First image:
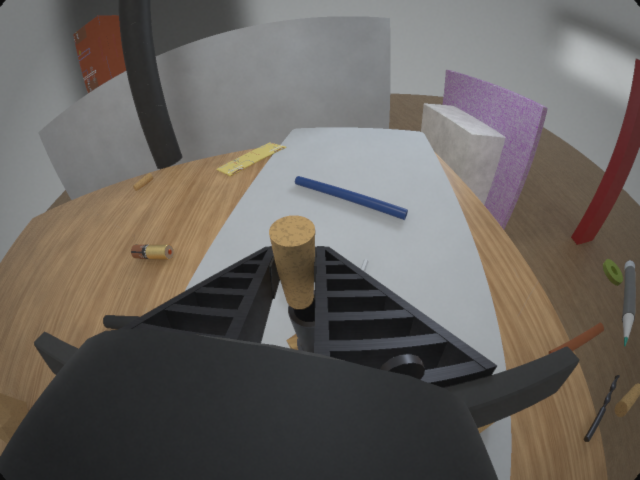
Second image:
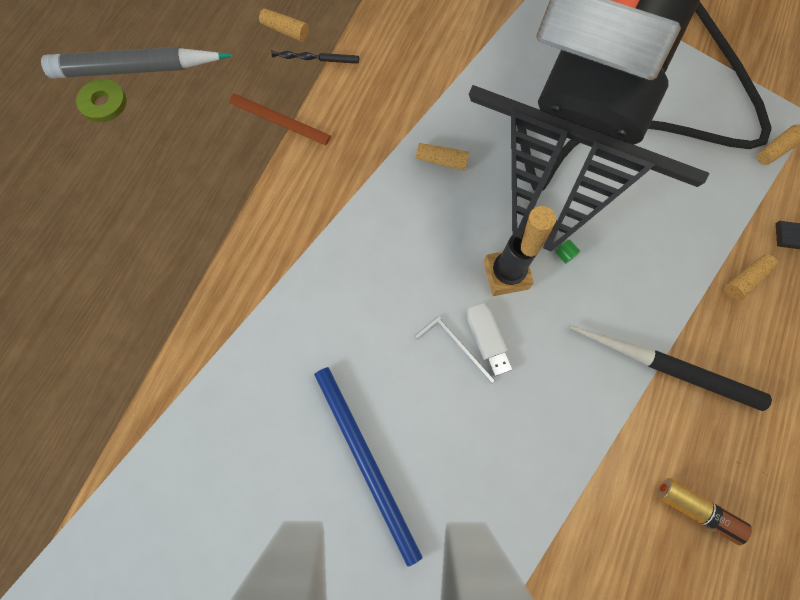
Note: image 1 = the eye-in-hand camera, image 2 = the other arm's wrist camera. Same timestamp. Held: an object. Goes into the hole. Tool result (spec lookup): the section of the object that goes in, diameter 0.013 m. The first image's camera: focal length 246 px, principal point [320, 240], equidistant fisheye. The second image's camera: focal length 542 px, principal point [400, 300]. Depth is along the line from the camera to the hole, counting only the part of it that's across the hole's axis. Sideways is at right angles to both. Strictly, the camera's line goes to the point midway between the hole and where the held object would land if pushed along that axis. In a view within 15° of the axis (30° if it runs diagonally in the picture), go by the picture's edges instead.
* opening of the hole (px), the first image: [309, 307]
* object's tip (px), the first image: [299, 297]
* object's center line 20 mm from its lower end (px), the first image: [295, 265]
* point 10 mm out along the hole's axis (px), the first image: [306, 294]
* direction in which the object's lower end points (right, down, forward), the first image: [0.00, 0.72, 0.70]
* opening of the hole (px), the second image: [524, 244]
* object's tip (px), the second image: [530, 247]
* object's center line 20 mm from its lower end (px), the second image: [536, 232]
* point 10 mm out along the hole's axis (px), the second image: [528, 238]
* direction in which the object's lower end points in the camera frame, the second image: [0.05, 0.33, 0.94]
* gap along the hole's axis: 5 mm
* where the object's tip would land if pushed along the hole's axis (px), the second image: [528, 250]
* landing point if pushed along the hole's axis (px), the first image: [301, 303]
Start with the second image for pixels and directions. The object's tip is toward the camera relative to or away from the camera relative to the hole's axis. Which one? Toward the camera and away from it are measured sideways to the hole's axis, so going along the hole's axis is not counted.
toward
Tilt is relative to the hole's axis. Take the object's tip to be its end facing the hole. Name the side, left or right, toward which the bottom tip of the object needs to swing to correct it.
left
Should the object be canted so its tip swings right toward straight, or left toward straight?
Left
